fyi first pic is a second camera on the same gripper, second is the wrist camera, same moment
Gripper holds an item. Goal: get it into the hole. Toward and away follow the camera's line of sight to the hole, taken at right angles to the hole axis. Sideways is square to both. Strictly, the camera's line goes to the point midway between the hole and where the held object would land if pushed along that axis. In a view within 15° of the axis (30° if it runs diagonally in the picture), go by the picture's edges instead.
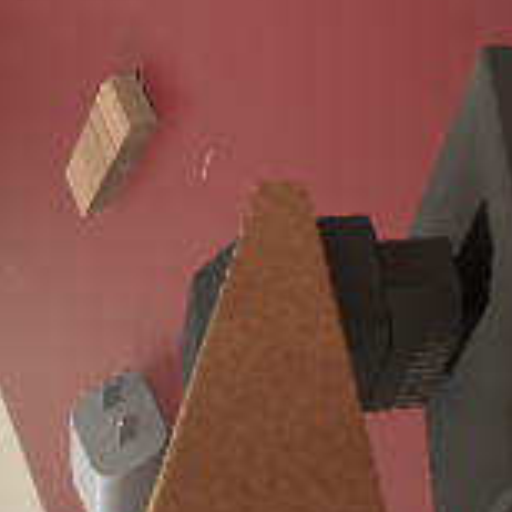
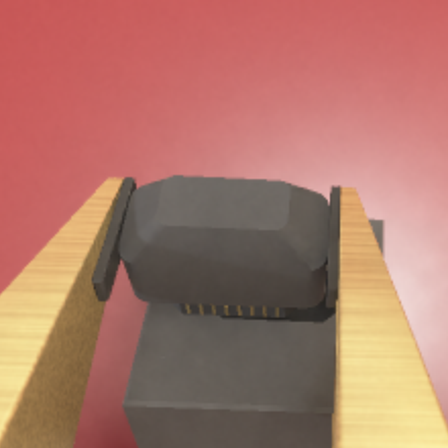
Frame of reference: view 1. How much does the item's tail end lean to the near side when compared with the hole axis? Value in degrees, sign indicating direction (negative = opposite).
+3
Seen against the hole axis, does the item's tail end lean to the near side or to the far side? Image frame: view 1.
Near side
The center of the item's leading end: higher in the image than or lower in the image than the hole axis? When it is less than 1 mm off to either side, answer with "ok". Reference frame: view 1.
Lower
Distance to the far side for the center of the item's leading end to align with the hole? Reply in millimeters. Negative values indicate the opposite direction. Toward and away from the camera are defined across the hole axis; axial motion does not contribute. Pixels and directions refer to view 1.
-5
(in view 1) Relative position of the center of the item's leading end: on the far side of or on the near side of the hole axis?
Far side
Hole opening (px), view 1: (462, 297)
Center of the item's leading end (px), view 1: (433, 331)
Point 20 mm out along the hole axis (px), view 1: (274, 292)
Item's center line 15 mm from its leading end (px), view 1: (298, 343)
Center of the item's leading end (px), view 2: (236, 292)
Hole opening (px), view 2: (275, 297)
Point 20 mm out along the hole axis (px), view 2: (272, 222)
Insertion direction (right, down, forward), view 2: [-0.08, 0.67, 0.74]
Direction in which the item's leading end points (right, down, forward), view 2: [-0.09, 0.59, 0.80]
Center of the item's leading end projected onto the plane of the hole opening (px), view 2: (237, 298)
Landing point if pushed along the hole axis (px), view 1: (449, 331)
